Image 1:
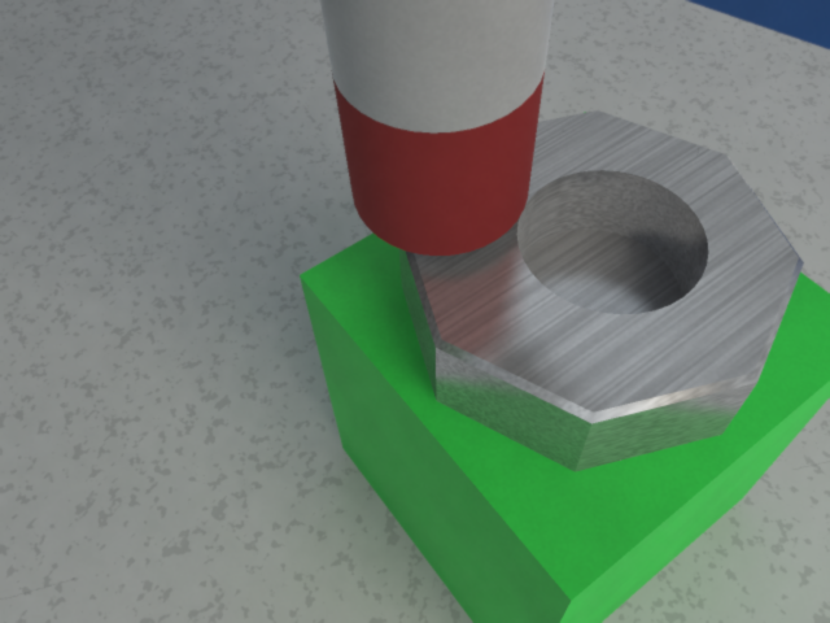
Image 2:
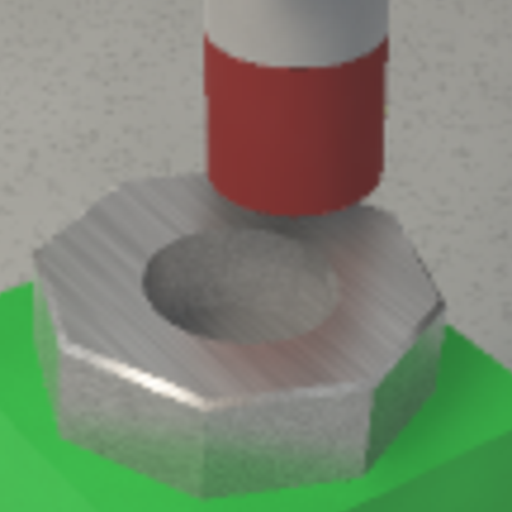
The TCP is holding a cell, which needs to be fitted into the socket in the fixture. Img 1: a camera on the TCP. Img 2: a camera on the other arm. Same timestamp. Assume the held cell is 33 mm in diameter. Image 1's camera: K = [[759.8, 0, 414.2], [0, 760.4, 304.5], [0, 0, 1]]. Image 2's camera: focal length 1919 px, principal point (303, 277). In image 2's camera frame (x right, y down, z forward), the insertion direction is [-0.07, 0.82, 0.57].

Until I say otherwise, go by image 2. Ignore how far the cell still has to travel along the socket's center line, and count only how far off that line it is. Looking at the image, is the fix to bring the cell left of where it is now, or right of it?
The fix is to bring it left.
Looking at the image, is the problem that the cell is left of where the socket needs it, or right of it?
It's right of it.
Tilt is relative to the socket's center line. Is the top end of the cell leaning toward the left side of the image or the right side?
Left side
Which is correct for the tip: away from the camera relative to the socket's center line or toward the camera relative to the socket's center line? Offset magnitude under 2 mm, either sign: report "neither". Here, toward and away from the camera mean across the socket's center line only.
away
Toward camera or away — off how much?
32 mm away from the camera.
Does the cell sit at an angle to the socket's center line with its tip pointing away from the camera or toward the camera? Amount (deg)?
toward, 0.3°
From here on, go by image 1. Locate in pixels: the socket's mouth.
(611, 237)
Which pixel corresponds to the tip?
(440, 185)
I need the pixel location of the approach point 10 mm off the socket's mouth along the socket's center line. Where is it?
(622, 199)
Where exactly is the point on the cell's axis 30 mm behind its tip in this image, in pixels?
(437, 56)
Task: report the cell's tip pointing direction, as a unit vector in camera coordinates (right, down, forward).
[0.04, 0.53, 0.85]
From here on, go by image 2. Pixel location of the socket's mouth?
(241, 283)
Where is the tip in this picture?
(294, 169)
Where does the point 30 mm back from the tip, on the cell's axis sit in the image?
(296, 24)
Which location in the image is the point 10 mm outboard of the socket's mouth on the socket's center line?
(244, 235)
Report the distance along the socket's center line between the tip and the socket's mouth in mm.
4 mm
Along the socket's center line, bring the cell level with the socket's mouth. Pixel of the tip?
(293, 188)
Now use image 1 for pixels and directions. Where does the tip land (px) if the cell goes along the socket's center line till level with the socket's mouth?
(440, 200)
